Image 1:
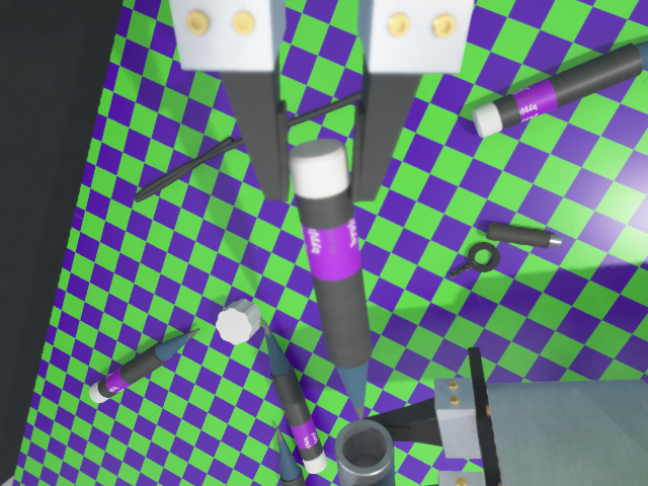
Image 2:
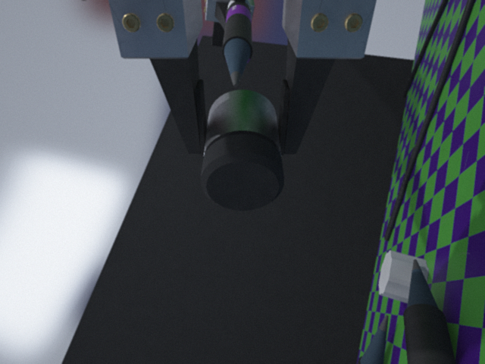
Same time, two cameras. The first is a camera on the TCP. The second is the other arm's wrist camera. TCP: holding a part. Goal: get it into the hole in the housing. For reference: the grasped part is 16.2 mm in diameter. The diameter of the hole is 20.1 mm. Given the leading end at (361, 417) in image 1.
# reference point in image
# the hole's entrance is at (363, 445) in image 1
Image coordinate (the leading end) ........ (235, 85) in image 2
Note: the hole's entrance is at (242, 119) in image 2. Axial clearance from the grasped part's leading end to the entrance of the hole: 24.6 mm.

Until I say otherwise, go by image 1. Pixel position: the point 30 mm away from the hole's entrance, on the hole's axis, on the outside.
(359, 402)
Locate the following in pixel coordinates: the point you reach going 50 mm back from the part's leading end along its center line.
(345, 327)
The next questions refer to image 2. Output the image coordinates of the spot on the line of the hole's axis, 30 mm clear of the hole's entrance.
(242, 80)
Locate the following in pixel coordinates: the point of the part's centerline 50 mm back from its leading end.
(237, 43)
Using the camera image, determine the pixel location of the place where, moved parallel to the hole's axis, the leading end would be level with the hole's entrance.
(234, 118)
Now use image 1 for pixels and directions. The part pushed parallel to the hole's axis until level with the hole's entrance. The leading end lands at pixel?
(364, 452)
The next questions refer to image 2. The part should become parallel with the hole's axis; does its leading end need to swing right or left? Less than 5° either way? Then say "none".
none
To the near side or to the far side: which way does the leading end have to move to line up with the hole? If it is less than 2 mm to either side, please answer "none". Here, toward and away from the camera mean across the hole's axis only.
none
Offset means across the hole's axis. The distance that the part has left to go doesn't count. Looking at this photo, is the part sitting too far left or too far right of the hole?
It's sitting too far left.
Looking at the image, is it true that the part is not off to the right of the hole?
Yes
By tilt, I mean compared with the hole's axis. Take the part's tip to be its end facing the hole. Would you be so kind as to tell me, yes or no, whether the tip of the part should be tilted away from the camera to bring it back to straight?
Yes
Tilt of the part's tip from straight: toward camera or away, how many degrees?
Toward, 3°
